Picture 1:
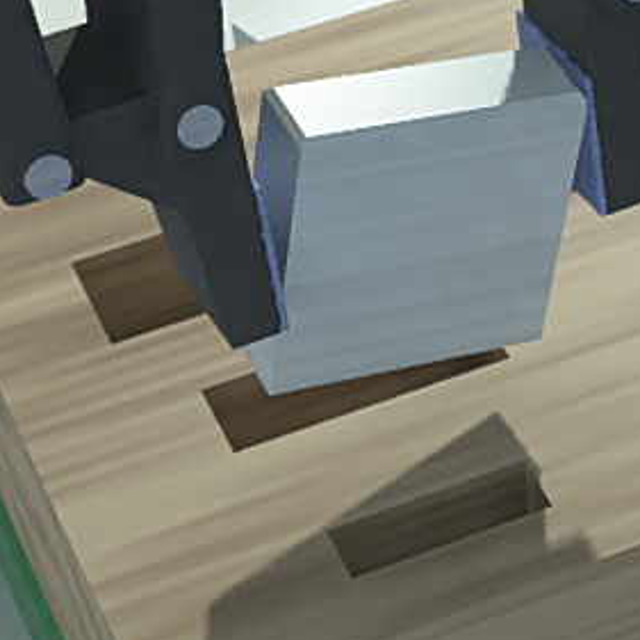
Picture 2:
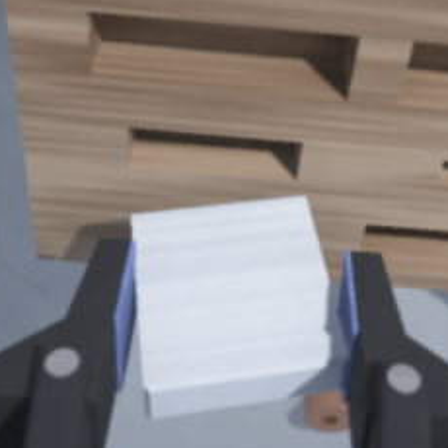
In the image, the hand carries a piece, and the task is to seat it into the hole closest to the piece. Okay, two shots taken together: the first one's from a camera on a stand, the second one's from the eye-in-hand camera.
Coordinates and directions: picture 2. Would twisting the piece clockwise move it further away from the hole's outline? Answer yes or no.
No

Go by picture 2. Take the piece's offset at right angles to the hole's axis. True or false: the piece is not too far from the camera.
False

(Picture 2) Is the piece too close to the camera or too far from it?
Too far

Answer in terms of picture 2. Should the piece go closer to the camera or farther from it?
Closer

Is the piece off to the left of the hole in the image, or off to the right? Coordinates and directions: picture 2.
It's off to the right.

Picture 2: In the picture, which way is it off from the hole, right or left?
right

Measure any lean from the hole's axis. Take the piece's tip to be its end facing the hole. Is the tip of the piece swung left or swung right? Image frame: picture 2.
It's swung left.

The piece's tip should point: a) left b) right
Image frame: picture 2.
b
